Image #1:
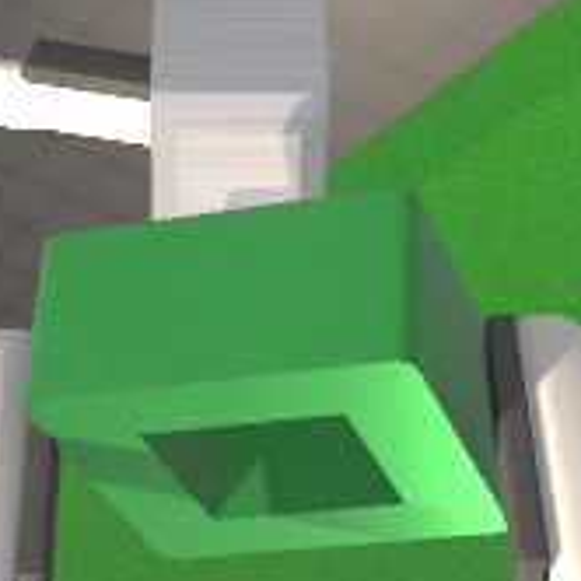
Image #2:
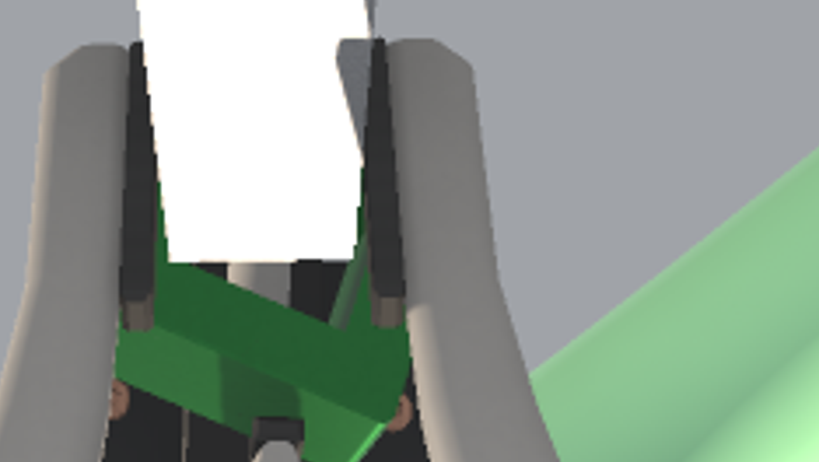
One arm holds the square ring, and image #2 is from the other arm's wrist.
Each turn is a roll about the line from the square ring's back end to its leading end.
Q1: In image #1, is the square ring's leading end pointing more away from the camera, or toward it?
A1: Away
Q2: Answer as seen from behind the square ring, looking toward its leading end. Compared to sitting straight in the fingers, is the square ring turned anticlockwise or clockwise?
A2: Anticlockwise
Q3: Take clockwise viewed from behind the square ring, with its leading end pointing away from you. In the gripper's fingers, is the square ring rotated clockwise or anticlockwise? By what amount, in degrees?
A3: Anticlockwise, 18°
